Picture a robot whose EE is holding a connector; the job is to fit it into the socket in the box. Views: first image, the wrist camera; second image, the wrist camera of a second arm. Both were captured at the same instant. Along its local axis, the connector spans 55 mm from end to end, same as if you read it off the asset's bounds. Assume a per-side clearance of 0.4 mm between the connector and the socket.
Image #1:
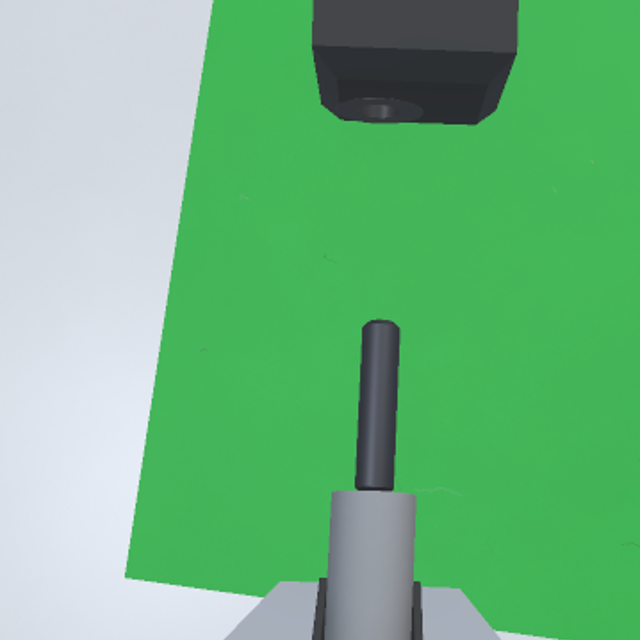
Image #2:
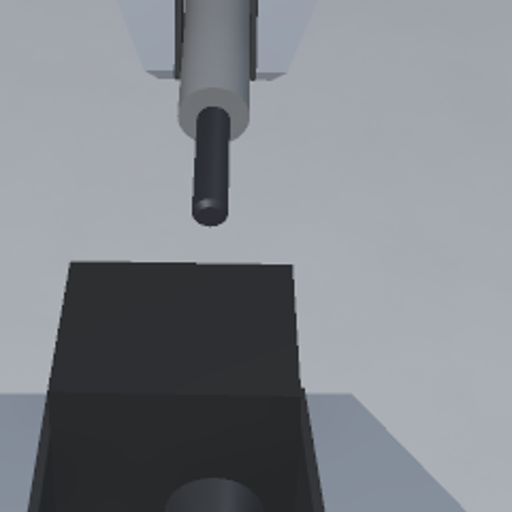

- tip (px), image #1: x=381, y=322
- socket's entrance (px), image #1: x=379, y=111
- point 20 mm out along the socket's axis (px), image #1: x=373, y=296
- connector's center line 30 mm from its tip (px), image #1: x=368, y=615
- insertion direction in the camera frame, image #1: [0.03, -1.00, 0.07]
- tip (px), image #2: x=209, y=216
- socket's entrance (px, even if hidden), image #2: x=216, y=358
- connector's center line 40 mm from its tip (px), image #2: x=217, y=15
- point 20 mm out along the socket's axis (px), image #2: x=218, y=237
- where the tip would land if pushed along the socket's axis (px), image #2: x=206, y=352
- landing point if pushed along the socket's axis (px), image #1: x=388, y=109

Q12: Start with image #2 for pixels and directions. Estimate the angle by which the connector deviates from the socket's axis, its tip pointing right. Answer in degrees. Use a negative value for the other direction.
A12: -1

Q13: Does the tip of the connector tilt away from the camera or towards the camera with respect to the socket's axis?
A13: away

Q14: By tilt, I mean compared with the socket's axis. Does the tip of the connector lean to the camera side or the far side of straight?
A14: It leans to the far side, by 8°.

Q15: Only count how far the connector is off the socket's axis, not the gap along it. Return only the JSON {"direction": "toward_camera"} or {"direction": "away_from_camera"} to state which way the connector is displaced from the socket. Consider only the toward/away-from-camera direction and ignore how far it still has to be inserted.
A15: {"direction": "toward_camera"}

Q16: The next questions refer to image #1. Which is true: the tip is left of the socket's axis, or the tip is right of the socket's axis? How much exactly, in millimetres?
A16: right, 1 mm

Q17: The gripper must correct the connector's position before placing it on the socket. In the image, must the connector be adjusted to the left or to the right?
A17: To the left
